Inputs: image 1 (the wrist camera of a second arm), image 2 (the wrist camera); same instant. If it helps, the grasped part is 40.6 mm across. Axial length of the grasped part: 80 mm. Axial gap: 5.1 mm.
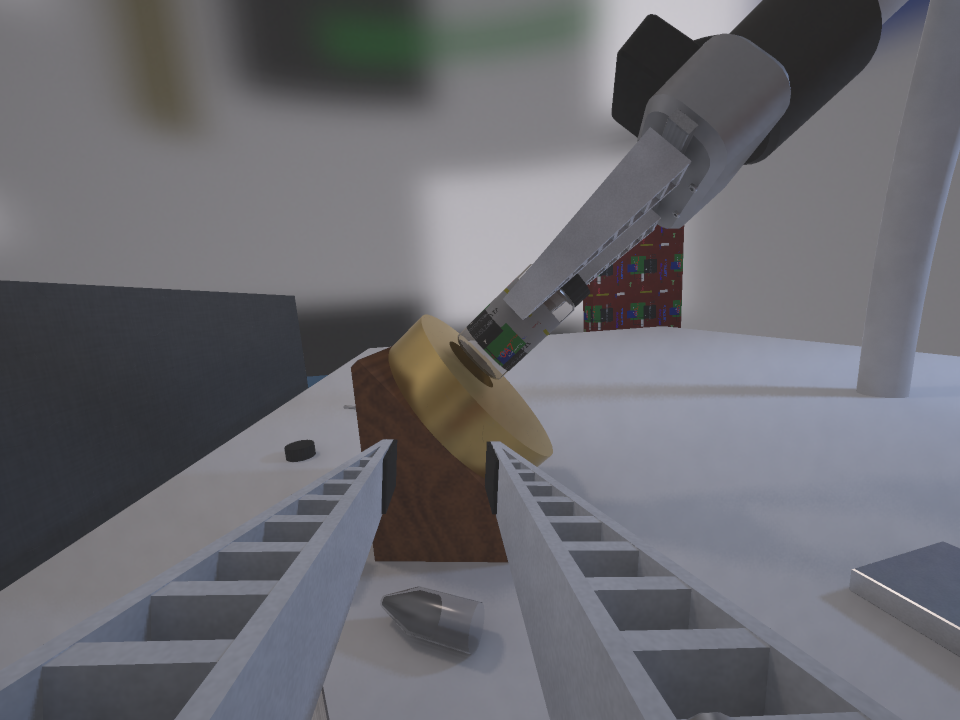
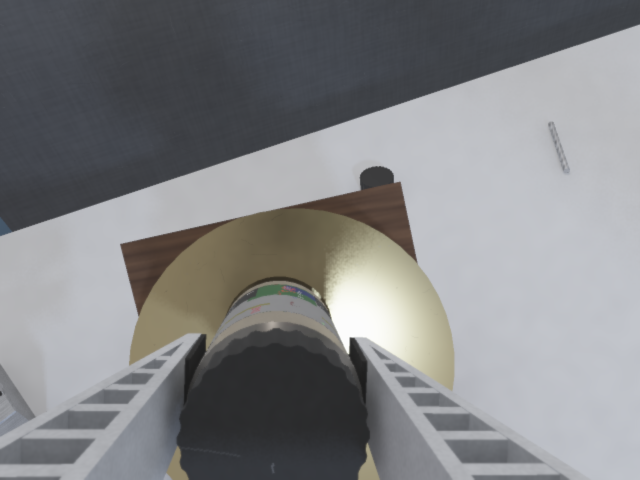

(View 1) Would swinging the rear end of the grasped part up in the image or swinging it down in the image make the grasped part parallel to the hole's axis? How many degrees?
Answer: 0°
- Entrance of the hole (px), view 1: (471, 364)
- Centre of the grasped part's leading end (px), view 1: (477, 358)
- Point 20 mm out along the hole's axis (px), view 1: (493, 343)
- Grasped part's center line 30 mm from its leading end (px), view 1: (510, 327)
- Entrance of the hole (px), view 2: (278, 330)
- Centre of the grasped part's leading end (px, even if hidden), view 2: (278, 334)
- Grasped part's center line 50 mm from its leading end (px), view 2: (276, 383)
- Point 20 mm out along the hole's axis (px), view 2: (278, 345)
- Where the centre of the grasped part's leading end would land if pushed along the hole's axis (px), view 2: (278, 330)
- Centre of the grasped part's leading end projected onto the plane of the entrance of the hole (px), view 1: (471, 364)
